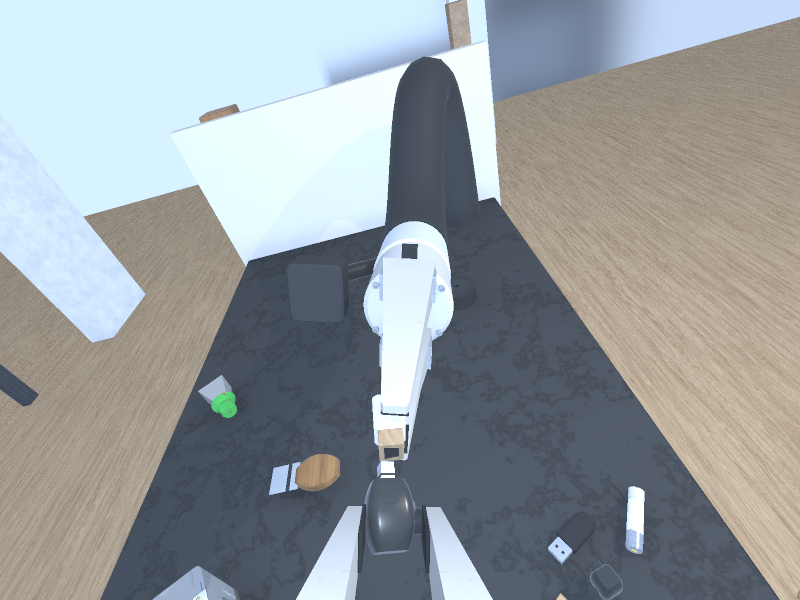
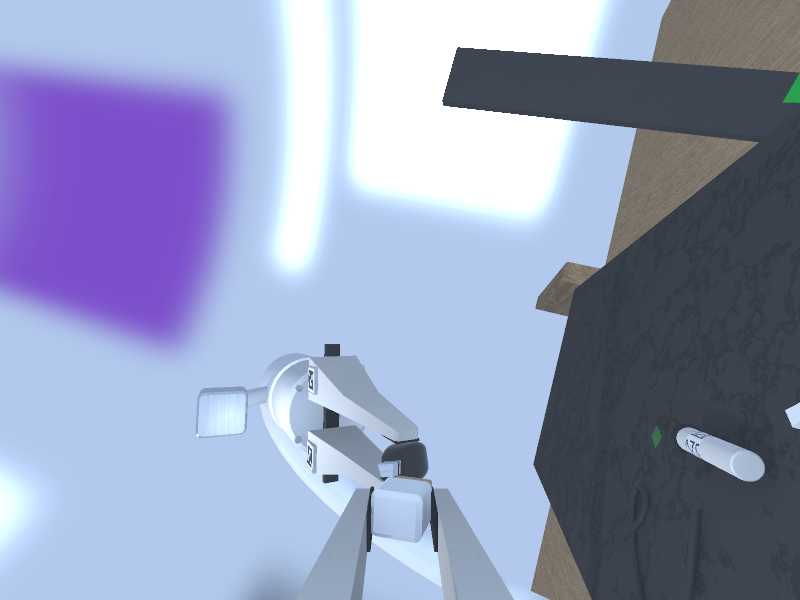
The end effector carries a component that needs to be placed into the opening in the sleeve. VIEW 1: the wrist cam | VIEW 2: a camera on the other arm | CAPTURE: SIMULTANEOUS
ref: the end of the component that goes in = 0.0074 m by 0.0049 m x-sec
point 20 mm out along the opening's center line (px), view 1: [396, 505]
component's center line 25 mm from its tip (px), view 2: [415, 457]
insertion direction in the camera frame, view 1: [-0.10, -0.64, 0.76]
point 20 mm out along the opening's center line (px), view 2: [425, 477]
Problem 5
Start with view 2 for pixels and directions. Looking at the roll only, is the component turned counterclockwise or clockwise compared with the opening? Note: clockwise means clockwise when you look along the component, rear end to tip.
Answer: clockwise
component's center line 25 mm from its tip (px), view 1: [390, 546]
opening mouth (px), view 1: [391, 452]
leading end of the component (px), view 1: [385, 463]
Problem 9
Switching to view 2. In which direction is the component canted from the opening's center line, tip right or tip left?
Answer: left
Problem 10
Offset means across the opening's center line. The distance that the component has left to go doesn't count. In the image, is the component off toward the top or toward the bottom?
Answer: Top
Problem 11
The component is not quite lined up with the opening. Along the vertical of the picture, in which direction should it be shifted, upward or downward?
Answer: Downward
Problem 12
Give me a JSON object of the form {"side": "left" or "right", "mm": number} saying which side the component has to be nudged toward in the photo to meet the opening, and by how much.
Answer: {"side": "right", "mm": 13.7}
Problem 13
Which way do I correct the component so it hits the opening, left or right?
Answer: right
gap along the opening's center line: 11.2 mm
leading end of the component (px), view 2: [386, 470]
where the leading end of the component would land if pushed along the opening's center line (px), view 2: [376, 478]
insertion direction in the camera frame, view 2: [-0.27, -0.17, -0.95]
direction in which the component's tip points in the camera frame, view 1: [-0.08, -0.80, 0.59]
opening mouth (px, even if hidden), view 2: [413, 492]
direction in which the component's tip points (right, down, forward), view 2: [-0.49, -0.15, -0.86]
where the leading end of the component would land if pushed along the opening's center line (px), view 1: [383, 435]
